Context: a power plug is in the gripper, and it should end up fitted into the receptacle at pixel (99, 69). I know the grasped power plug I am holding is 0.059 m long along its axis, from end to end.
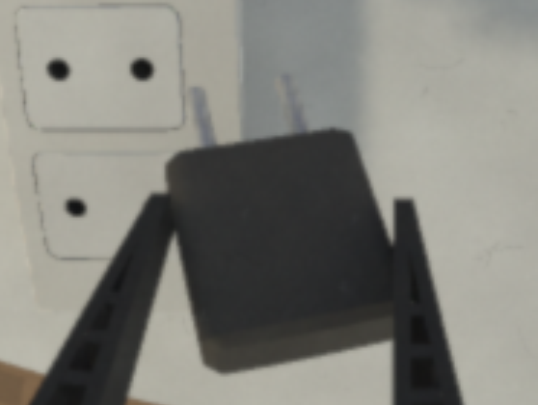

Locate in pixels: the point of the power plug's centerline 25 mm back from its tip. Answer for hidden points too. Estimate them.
[265, 186]
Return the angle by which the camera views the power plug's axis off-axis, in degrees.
52.3
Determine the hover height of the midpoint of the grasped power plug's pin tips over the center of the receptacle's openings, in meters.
0.012
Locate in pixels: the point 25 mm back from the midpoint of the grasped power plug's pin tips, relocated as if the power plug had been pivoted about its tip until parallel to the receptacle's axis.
[238, 138]
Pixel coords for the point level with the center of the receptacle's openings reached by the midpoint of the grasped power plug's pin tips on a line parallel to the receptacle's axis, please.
[240, 63]
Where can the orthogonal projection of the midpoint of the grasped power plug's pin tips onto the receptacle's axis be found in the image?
[90, 91]
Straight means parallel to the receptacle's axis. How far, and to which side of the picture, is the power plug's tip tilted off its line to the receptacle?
18.2° to the left
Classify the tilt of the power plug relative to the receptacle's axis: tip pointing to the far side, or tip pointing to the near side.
near side
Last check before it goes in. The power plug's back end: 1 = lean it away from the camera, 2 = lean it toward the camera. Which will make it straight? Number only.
2
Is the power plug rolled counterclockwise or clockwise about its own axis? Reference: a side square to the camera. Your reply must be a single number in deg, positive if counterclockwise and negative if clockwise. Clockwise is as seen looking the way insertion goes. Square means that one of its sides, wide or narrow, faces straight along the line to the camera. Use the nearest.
-9.7
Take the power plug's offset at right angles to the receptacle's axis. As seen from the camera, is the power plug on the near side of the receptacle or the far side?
near
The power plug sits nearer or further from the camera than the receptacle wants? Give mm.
Nearer, 10 mm.
